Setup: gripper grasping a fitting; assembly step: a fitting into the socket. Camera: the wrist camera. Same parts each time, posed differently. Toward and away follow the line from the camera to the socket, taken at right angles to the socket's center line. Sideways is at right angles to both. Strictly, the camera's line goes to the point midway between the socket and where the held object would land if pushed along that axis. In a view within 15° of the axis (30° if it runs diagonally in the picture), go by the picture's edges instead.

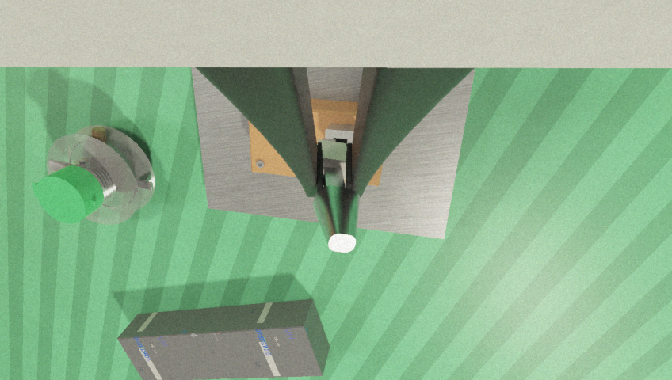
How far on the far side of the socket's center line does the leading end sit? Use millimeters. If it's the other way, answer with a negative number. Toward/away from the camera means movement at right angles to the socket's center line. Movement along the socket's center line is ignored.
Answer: -1

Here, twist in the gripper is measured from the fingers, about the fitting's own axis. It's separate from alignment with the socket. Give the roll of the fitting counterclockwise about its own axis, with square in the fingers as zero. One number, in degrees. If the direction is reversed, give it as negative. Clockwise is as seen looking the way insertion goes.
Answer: -12

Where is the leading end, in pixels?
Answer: (328, 142)

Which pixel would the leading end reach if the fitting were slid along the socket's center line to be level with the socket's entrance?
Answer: (332, 135)

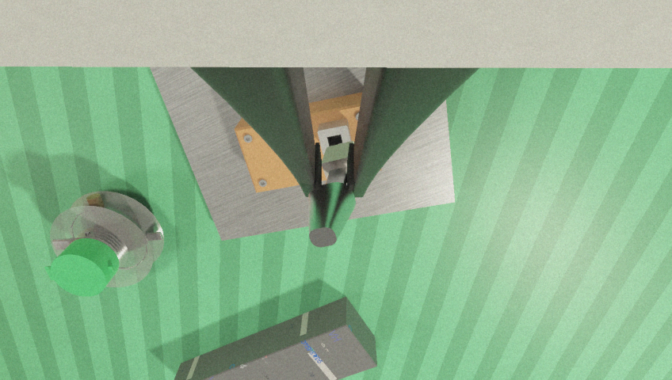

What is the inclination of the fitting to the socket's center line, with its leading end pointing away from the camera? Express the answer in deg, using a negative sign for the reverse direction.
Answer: -2

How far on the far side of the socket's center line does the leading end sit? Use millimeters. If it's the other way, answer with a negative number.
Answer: -2

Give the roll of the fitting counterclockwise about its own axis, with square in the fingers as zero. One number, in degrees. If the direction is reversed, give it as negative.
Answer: 18

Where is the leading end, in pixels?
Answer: (345, 146)

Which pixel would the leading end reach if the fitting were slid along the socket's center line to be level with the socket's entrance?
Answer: (345, 136)

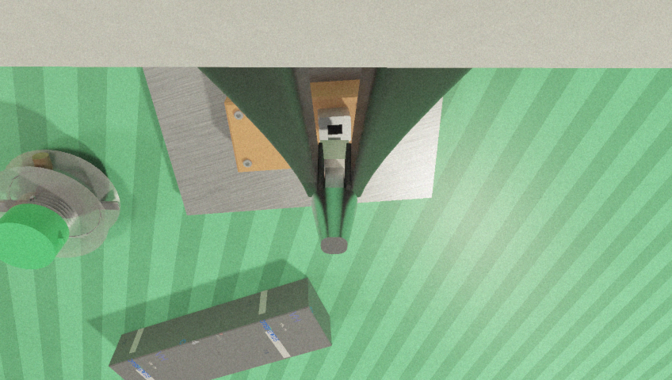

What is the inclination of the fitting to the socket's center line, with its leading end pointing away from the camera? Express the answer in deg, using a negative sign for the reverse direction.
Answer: 0

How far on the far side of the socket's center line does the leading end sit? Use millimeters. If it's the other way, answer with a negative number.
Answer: 3

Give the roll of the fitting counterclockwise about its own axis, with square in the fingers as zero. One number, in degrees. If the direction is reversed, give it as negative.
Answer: 0

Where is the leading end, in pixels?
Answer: (334, 140)

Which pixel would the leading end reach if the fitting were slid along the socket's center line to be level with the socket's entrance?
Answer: (333, 135)

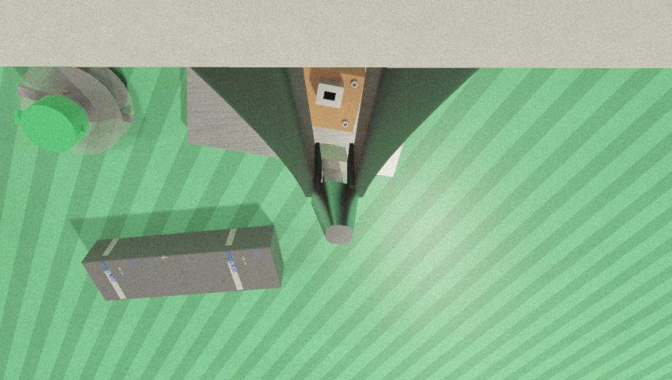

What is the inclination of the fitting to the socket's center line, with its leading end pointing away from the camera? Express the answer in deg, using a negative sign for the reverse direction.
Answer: 6

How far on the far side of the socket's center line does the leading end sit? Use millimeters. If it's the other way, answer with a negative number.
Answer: 1

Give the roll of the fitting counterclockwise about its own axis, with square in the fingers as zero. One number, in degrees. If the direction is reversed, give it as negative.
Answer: -11

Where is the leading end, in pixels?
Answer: (328, 147)

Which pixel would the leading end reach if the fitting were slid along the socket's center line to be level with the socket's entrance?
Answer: (329, 98)

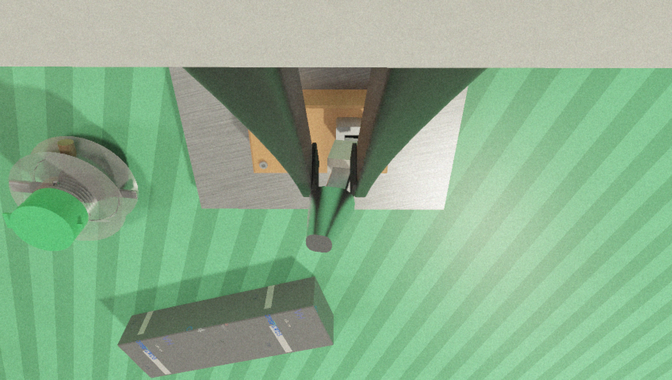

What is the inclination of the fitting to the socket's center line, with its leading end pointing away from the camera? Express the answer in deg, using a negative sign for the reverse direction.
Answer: 2

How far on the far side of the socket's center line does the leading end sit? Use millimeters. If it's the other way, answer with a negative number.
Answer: -1

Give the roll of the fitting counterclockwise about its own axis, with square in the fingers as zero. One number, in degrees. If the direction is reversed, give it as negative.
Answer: 0

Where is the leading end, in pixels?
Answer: (351, 141)

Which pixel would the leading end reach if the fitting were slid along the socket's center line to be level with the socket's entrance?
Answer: (351, 136)

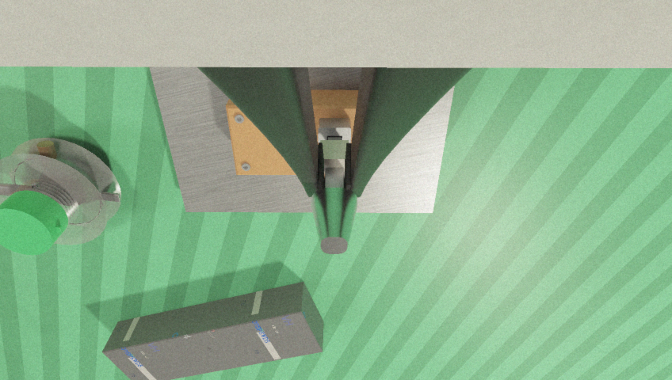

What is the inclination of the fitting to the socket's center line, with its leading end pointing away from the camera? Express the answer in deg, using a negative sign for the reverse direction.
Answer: 0

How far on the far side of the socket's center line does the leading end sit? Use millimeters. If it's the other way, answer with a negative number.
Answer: 0

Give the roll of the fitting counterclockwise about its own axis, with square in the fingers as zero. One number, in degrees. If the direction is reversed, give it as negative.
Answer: 0

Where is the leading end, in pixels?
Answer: (334, 140)

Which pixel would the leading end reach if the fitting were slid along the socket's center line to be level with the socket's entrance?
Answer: (334, 140)
